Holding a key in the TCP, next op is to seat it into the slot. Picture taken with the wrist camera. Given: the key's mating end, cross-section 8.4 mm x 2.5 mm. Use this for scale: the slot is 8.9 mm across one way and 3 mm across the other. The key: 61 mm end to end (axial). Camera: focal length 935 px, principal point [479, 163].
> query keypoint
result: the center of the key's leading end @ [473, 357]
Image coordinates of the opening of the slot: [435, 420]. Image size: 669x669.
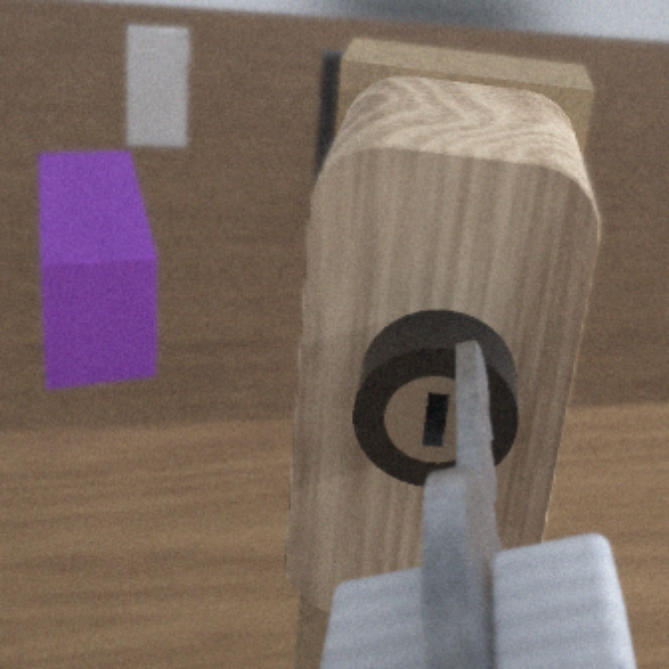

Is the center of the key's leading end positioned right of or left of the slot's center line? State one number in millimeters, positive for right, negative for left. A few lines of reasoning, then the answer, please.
Tip at [473, 357], slot at [435, 420]
Gap along the axis ≈ 6.4 mm
Pushed straight in, it lands at [473, 332]
Its miss has a component of 33.6 px right
Scale that way ≈ 7.22 px/mm
Offset = 33.6 / 7.22 = 4.7 mm
Answer: 4.7
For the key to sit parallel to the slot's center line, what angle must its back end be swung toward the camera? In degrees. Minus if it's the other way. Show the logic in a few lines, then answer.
Tip at [473, 357]
30 mm back along its center line: [480, 519]
If it were straight, that would be at [470, 520]
The difference has a component of 2.1 px toward the camera
At about 8.11 px/mm, that's 2.1 / 8.11 = 0.3 mm
Its back end leans asin(0.3 / 30) = 1° that way, so its tip points away from the camera
Answer: -1
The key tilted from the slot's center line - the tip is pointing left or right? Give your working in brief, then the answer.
Tip at [473, 357]
30 mm back along its center line: [480, 519]
If it were straight, that would be at [470, 520]
The difference has a component of 9.1 px right
At about 10.05 px/mm, that's 9.1 / 10.05 = 0.9 mm
Its back end leans asin(0.9 / 30) = 2° that way, so its tip points left
Answer: Left
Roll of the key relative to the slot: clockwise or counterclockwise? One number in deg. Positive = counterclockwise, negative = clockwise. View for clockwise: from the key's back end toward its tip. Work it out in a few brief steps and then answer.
Across its tip, its midline runs from [463, 359] to [482, 355]
Matched to the slot, that would run from [463, 356] to [482, 358]
So it's rolled about 21° counterclockwise
Answer: 21
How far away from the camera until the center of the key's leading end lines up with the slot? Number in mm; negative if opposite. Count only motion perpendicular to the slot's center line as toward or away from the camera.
14.5
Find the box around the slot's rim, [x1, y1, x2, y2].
[421, 392, 449, 447]
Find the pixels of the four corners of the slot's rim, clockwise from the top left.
[428, 392], [449, 394], [442, 447], [421, 445]
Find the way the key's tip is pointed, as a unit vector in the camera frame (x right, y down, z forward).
[-0.03, -0.34, 0.94]
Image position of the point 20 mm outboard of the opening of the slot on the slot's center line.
[428, 519]
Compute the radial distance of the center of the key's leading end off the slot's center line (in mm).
15.2 mm
